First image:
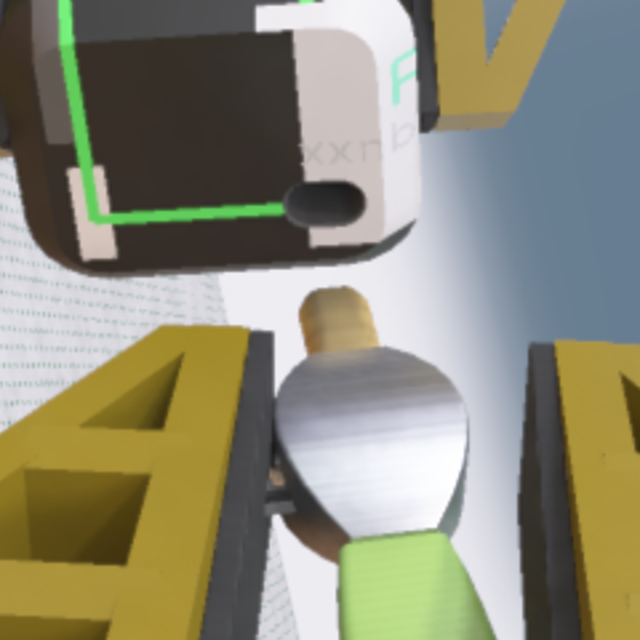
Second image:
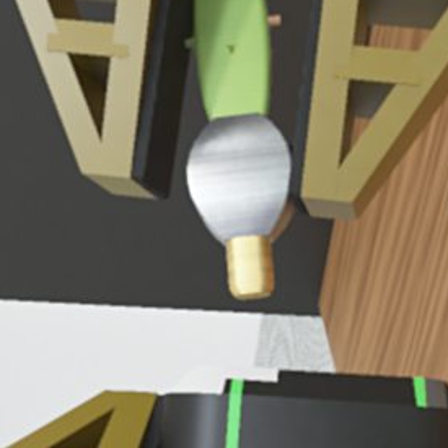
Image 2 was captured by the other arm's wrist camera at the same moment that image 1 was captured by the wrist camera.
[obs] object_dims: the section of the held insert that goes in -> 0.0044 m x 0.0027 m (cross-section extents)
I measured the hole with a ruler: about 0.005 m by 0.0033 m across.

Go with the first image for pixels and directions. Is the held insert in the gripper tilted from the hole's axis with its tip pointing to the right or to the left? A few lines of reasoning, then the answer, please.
Tip at (330, 299)
20 mm back along its center line: (398, 568)
If it were straight, that would be at (338, 549)
The difference has a component of 59.8 px to the right
At about 19.47 px/mm, that's 59.8 / 19.47 = 3.1 mm
Its tail end leans asin(3.1 / 20) = 9° that way, so its tip points to the left
=> Left

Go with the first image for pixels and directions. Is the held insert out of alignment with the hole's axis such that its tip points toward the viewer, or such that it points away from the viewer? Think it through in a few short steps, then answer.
If it were straight, the held insert would be seen about 39° from end-on
It's seen about 45° from end-on
Its tail end leans 45 - 39 = 6° away from the viewer, so its tip points toward the viewer
=> Toward

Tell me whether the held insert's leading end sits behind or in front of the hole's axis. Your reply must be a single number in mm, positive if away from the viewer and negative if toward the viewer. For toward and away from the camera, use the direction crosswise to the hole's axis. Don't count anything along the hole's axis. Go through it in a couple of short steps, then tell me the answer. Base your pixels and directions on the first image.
The first image: tip at (330, 299), hole at (324, 204)
The second image: tip at (252, 295), hole at (247, 379)
Let g be the gap along the axis, d the offset away from the first image's camera, and s the offset to the right in the first image
s ≈ 0.2 mm
In the first image it looks 5.8 mm out along the axis: 0.59 g + 0.81 d = 5.8
In the second image it looks 8.2 mm out along the axis: 1.0 g - 0.08 d - 0.01 s = 8.2
Solving: g = 8.3 mm, d = 1.1 mm
=> 1.1

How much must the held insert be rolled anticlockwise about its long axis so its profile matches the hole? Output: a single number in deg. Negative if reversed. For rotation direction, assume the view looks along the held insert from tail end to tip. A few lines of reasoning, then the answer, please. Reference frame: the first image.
Across its tip, its midline runs from (303, 302) to (358, 296)
Matched to the hole, that would run from (303, 304) to (358, 295)
So it's rolled about 4° clockwise
=> 4
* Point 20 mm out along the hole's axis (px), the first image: (330, 420)
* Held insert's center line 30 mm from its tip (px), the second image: (230, 23)
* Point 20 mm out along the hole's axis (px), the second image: (261, 177)
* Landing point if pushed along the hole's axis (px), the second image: (246, 380)
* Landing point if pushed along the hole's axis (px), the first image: (328, 218)
